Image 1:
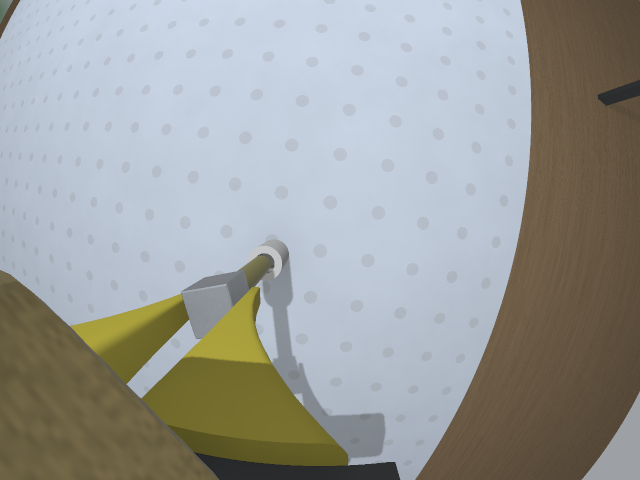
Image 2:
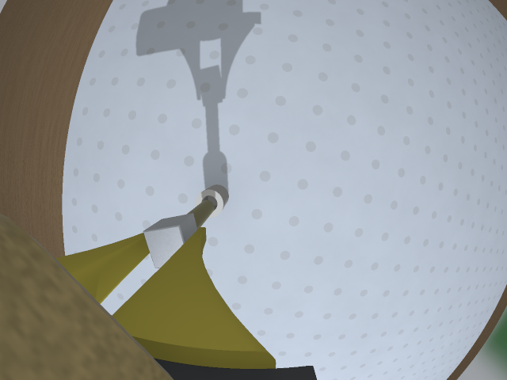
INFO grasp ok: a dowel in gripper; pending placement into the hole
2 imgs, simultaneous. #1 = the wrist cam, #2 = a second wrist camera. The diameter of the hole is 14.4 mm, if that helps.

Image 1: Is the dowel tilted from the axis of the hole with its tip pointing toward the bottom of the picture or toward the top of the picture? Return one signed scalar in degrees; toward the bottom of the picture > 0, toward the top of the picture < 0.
0

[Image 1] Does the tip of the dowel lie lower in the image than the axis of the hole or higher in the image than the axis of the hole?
Higher

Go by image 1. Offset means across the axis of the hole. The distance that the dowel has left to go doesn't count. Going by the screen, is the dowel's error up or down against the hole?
The error is up on the screen.
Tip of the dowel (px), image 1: (261, 264)
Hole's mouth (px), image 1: (264, 263)
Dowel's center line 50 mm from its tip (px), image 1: (240, 284)
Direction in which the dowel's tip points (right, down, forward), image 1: [0.00, -0.10, 0.99]
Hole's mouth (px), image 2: (209, 203)
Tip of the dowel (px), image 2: (207, 207)
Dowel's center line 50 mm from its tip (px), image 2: (190, 224)
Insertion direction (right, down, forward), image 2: [0.00, -0.13, 0.99]
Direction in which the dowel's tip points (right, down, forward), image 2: [0.00, -0.13, 0.99]

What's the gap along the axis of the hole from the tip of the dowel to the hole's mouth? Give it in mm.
Can't tell exactly from this far: roughly 0 to 16 mm. A closer look would settle it.
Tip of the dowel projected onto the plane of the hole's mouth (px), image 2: (209, 205)
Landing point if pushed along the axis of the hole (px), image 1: (264, 261)

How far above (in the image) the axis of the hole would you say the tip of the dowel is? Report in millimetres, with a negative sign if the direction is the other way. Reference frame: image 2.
-1.1
